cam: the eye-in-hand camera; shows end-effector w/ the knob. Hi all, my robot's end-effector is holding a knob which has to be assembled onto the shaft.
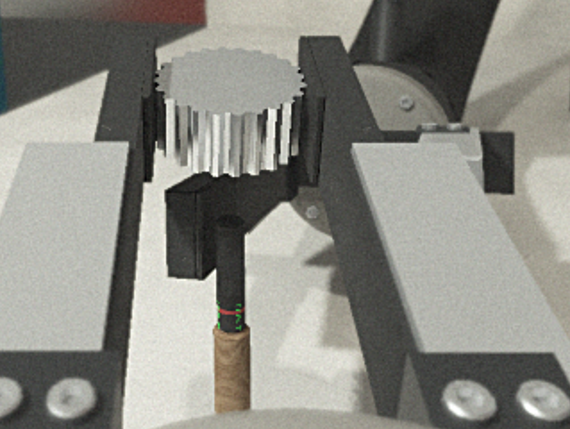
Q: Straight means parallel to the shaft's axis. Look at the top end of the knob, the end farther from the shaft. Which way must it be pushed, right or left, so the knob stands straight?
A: Left
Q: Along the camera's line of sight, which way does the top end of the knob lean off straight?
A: Toward the camera
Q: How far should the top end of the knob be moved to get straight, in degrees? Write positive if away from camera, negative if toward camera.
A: +13°
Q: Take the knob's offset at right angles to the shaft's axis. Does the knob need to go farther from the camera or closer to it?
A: Closer to the camera, by 1.9 mm.
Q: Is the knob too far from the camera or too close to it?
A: Too far from the camera, by 1.9 mm.
